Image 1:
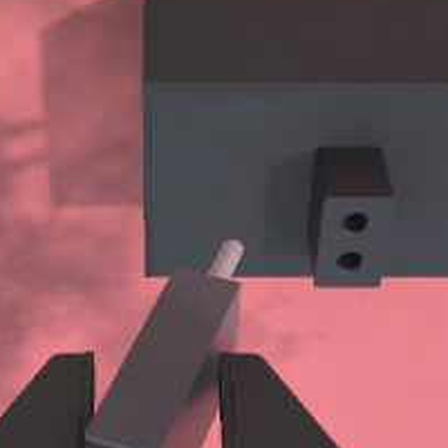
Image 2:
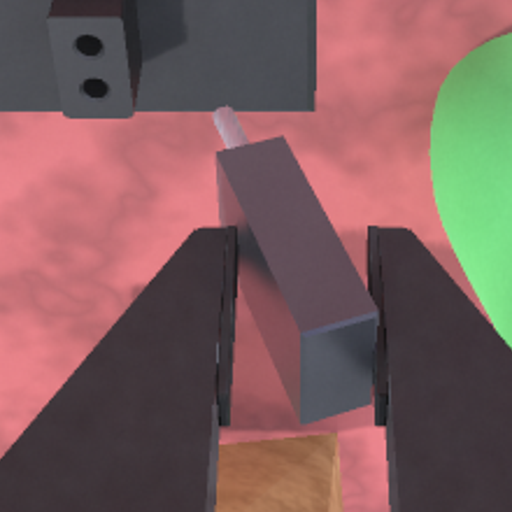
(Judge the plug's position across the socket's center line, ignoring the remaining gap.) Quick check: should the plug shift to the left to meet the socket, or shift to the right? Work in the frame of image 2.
It should shift to the left.
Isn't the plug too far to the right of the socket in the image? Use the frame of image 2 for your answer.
Yes
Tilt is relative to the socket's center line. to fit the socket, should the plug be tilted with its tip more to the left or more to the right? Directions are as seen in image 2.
right
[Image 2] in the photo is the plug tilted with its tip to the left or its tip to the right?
left
